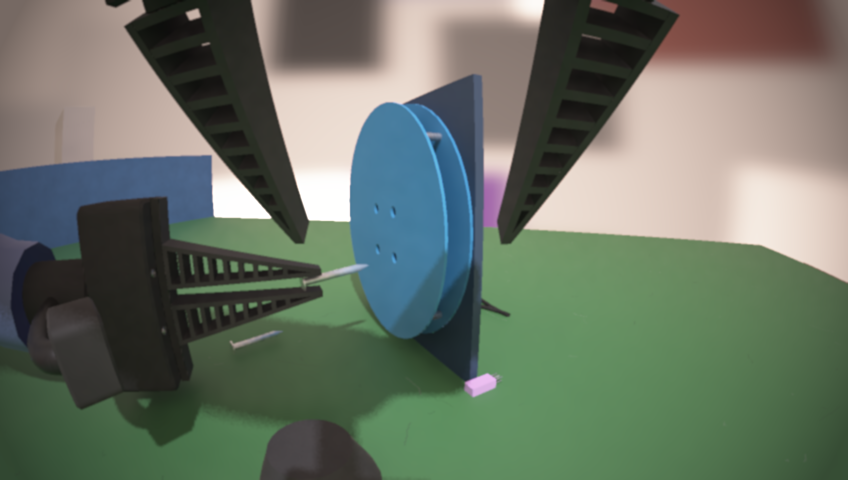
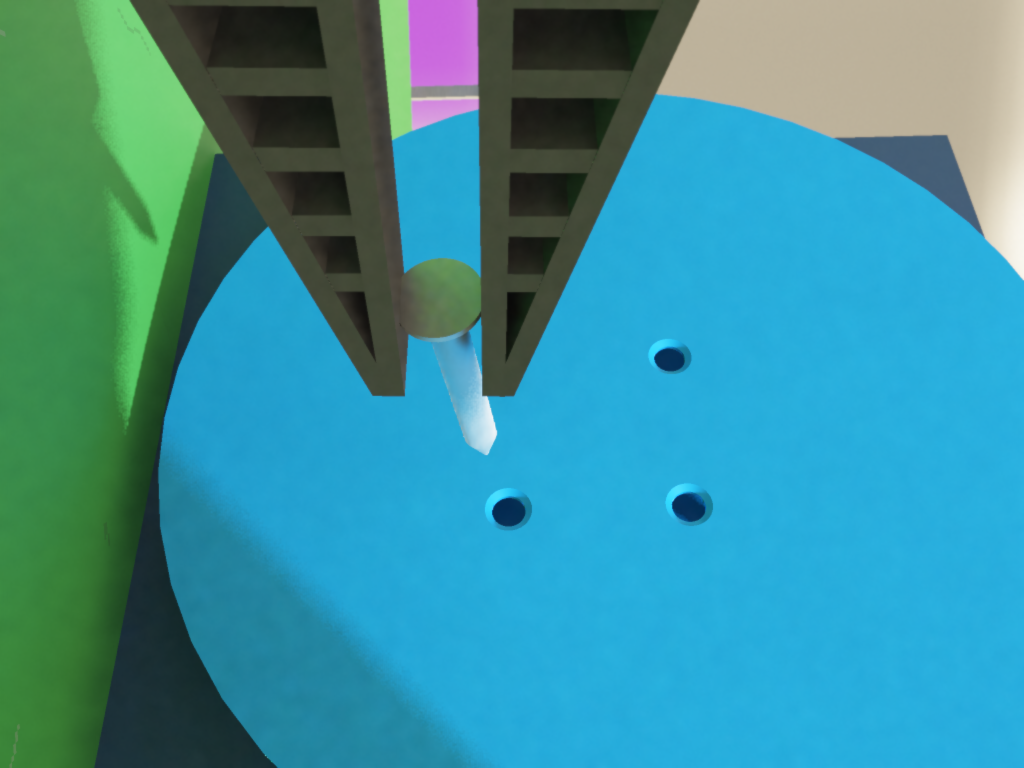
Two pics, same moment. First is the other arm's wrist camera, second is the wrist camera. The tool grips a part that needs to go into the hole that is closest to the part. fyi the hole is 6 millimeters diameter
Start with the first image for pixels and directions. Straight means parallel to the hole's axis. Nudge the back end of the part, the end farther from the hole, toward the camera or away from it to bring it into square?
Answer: Away from it
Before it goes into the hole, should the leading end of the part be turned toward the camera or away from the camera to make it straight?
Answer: toward
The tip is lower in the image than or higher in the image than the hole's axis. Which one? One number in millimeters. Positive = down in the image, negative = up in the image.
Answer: 3.0
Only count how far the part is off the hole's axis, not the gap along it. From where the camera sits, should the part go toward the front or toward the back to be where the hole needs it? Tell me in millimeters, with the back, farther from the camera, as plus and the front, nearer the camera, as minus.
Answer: -1.4 mm
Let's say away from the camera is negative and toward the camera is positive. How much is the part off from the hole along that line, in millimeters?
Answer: -1.4 mm
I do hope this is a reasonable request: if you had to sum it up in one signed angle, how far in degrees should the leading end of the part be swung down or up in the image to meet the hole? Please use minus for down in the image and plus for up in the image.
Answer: -6°
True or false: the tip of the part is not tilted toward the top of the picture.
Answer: False
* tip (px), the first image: (368, 265)
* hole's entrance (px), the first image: (394, 257)
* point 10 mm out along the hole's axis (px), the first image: (381, 259)
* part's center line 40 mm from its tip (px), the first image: (313, 279)
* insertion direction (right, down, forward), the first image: [0.88, -0.10, 0.47]
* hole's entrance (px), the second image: (508, 509)
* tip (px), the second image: (486, 452)
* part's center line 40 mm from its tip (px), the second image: (448, 329)
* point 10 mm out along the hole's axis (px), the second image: (507, 482)
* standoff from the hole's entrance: 19.3 mm
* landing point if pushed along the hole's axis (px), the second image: (489, 506)
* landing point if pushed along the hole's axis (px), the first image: (394, 261)
